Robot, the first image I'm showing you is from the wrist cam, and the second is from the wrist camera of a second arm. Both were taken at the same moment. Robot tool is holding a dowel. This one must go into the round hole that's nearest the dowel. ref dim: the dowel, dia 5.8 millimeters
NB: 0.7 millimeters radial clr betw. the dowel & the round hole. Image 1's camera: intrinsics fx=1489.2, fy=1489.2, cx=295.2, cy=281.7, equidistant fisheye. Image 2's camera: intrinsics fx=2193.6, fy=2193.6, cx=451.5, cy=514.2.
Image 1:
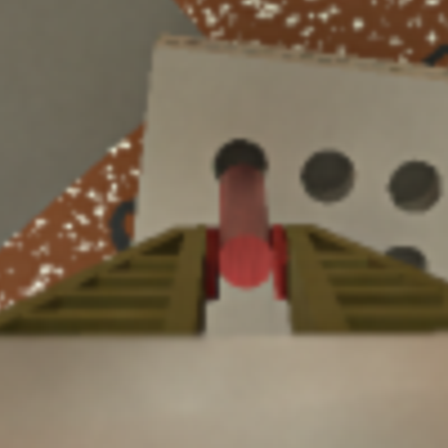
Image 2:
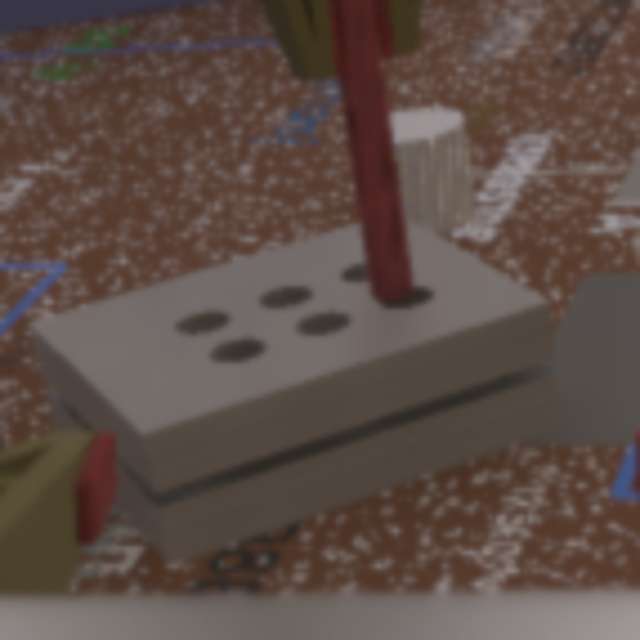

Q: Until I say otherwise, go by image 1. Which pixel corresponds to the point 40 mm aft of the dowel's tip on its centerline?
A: (246, 260)
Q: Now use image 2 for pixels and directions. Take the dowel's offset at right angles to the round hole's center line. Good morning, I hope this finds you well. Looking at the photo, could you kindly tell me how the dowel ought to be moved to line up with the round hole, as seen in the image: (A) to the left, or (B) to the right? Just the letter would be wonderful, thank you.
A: B
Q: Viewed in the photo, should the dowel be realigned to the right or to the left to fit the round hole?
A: Right
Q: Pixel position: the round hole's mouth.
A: (405, 297)
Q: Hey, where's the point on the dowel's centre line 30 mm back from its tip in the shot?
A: (358, 61)
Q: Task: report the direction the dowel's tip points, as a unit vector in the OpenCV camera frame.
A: [0.12, 0.88, 0.47]
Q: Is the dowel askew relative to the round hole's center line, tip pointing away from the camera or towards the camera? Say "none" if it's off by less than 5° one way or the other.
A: none
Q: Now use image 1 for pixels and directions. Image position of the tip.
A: (242, 185)
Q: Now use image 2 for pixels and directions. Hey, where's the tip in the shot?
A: (392, 292)
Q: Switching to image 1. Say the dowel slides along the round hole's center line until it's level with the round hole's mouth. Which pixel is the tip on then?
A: (242, 185)
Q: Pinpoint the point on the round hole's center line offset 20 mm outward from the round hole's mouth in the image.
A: (242, 197)
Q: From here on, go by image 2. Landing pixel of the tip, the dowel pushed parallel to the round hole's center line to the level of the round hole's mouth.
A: (392, 293)
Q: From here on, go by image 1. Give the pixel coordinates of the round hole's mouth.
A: (240, 166)
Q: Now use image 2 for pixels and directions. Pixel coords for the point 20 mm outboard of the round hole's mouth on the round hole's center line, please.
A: (383, 145)
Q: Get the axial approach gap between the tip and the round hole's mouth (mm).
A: 0.2 mm
